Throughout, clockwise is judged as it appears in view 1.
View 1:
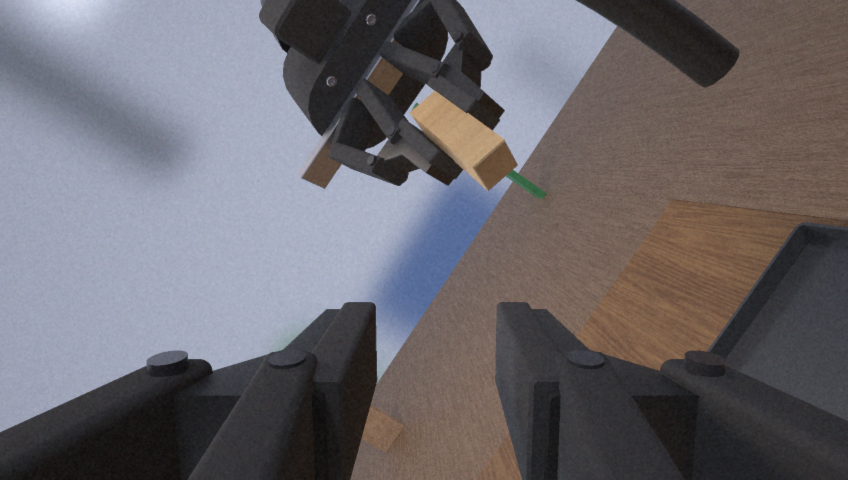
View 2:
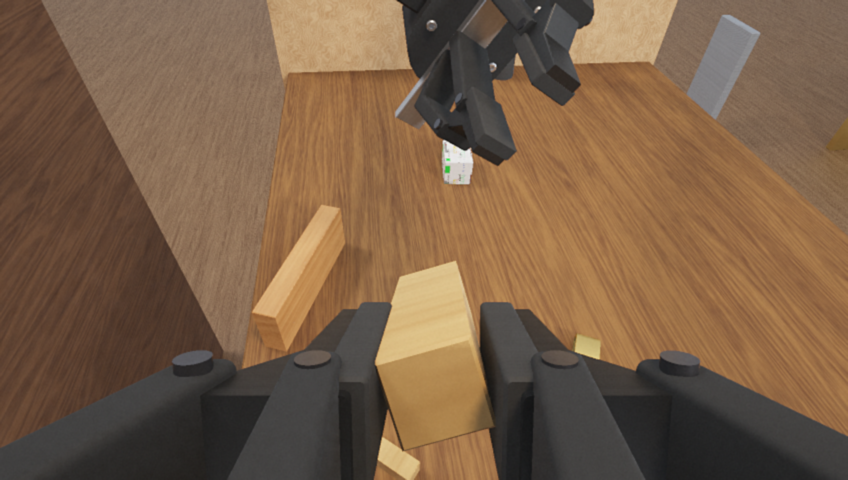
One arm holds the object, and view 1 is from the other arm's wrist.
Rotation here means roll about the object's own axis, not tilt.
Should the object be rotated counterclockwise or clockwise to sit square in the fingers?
Counterclockwise
